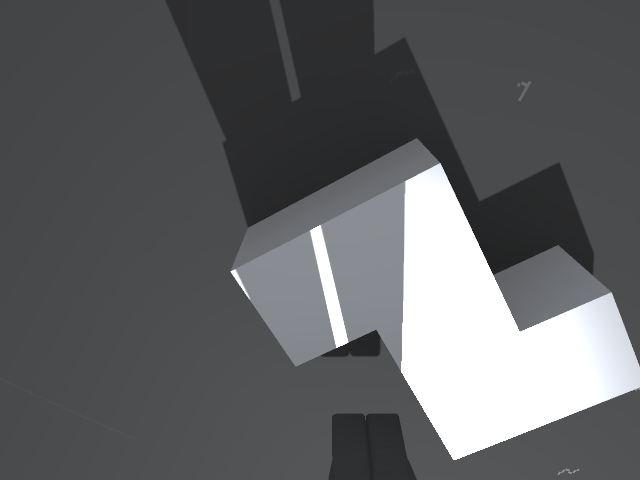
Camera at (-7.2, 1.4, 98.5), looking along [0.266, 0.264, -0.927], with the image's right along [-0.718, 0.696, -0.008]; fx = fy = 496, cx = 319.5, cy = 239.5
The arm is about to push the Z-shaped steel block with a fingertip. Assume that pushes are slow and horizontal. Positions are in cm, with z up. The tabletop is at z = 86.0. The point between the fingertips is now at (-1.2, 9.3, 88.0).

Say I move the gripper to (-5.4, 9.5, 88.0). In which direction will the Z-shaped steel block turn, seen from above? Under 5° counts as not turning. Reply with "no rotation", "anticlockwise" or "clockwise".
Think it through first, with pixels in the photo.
The push goes from (364, 430) to (495, 343).
In the photo, it goes mostly right.
The center of mass is at (435, 301). Projected to the push's height, it's at (440, 314).
The push's line passes below the center of mass.
Pushing right, below the center of mass, turns it counterclockwise.
Answer: anticlockwise
